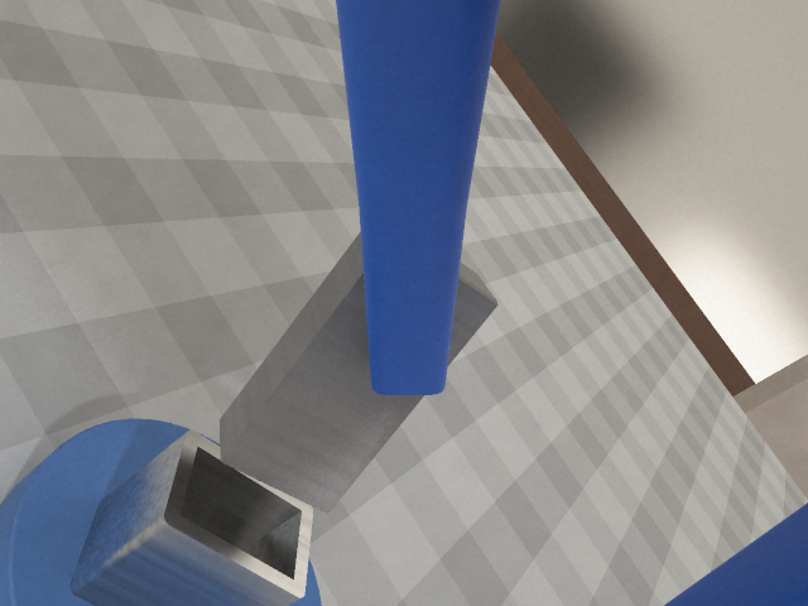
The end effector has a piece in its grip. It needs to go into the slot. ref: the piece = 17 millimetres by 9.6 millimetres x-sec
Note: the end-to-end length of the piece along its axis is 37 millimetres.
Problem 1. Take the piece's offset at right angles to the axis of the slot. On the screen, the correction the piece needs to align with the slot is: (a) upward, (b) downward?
(b) downward
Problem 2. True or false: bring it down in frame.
True
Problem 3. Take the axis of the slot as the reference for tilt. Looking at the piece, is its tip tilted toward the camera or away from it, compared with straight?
toward
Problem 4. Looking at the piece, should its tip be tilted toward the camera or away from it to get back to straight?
away
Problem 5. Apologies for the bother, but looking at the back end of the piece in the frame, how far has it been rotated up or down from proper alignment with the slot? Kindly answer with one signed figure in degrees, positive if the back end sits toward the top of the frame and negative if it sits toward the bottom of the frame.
+15°
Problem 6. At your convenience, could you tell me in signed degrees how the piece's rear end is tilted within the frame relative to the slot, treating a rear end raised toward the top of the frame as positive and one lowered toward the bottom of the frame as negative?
+15°
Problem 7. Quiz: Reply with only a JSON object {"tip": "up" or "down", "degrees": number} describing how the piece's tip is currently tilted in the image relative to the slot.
{"tip": "down", "degrees": 15}
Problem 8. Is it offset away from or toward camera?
Away
